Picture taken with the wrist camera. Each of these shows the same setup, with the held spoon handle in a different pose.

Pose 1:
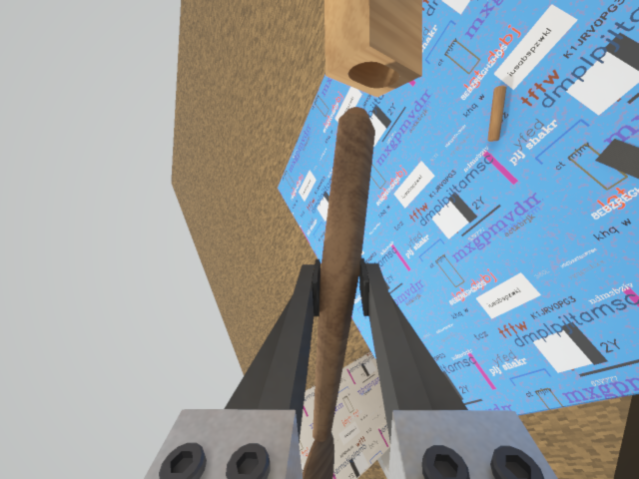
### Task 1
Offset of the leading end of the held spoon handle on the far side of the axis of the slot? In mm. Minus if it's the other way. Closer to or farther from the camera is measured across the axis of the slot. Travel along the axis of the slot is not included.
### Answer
+4.2

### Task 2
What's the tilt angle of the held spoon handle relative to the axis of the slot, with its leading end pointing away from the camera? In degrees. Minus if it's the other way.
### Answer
+7
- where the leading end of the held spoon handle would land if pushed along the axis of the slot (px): [358, 84]
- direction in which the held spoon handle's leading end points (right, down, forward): [0.12, -0.99, 0.06]

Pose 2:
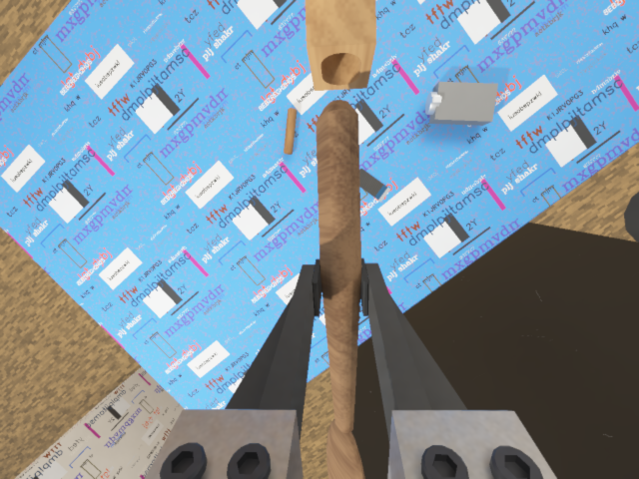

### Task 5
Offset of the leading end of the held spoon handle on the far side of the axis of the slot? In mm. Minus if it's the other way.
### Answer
+0.9

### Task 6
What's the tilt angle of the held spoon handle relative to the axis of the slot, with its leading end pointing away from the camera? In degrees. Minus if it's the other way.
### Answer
0
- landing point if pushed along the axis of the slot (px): [335, 72]
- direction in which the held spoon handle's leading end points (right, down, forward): [-0.03, -1.00, -0.06]

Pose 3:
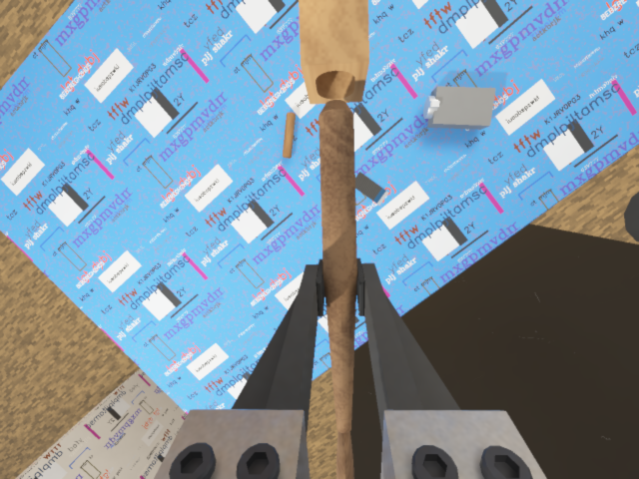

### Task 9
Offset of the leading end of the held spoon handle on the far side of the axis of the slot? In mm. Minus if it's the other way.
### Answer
0.0

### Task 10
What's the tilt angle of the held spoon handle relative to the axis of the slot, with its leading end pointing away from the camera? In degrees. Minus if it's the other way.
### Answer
0
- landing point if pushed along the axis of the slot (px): [335, 86]
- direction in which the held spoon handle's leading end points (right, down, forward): [-0.03, -1.00, -0.06]

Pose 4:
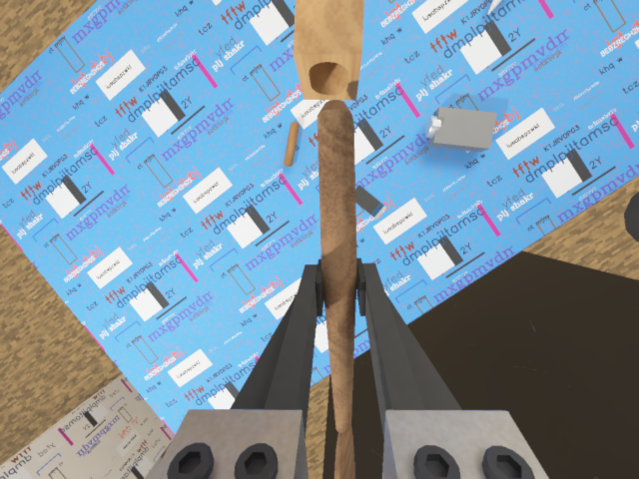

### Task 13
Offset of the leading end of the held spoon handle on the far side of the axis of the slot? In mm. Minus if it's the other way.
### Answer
+0.6

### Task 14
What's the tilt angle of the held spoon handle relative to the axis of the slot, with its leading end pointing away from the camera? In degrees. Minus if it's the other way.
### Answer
-3
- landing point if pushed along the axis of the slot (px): [336, 81]
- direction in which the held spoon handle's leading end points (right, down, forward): [-0.03, -1.00, -0.06]

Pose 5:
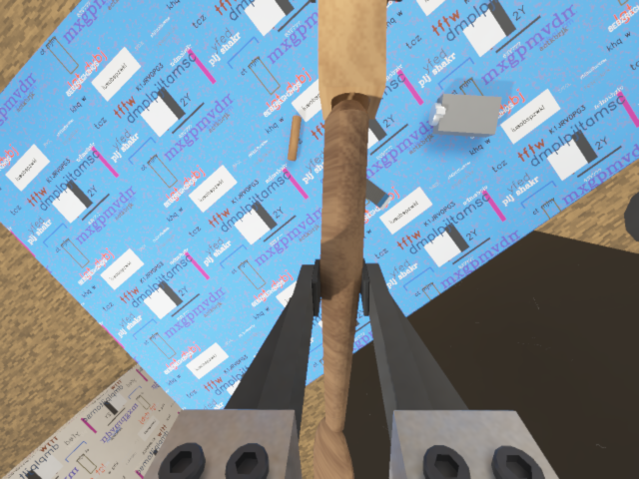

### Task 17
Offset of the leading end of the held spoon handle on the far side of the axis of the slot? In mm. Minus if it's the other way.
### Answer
-1.8

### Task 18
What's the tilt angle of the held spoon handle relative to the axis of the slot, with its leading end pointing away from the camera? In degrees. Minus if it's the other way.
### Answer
0
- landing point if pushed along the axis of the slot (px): [346, 103]
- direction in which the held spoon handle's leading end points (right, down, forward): [0.03, -1.00, -0.07]

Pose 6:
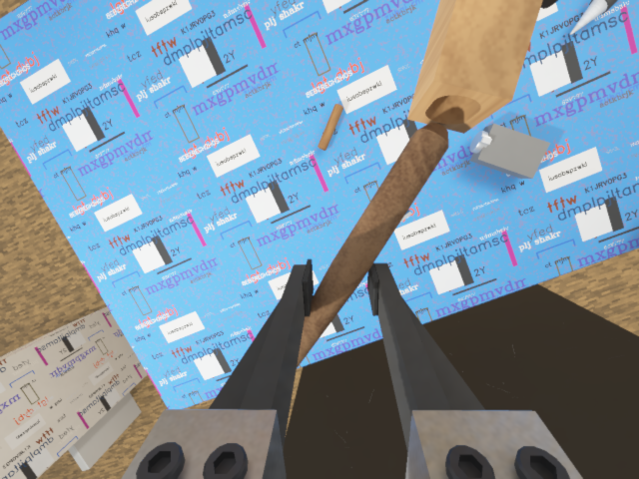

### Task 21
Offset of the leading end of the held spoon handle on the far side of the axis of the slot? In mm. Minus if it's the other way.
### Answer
+8.8
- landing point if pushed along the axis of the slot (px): [438, 122]
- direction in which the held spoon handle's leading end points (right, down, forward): [0.53, -0.84, -0.09]

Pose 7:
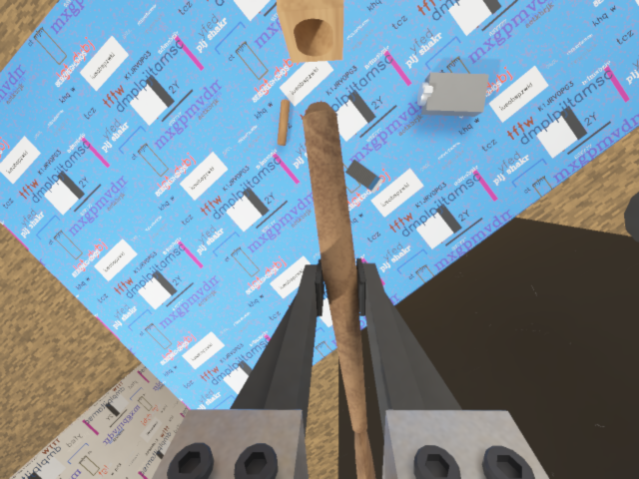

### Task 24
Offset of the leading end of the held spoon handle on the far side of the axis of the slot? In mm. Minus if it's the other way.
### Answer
-1.7

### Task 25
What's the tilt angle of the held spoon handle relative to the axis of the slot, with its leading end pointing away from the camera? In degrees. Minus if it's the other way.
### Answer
+1
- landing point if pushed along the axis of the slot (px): [316, 35]
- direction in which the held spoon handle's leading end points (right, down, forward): [-0.13, -0.99, -0.05]

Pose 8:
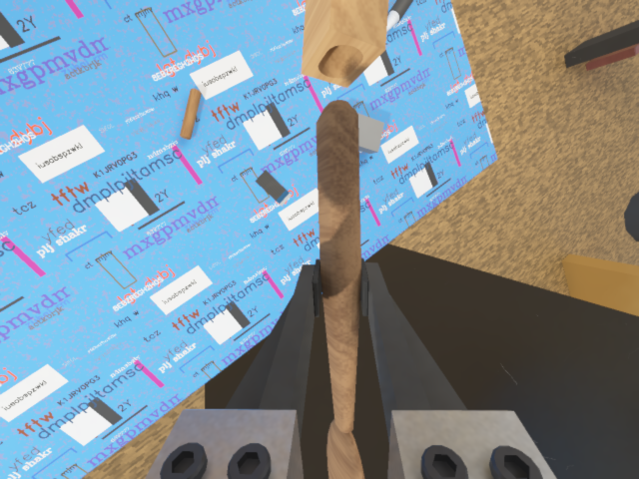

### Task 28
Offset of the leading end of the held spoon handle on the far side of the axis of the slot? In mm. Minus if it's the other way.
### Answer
-4.2

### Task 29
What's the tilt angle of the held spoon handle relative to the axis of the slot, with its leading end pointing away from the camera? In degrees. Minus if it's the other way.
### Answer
-3
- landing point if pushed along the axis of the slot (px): [339, 54]
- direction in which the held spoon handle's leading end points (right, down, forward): [-0.03, -1.00, -0.06]
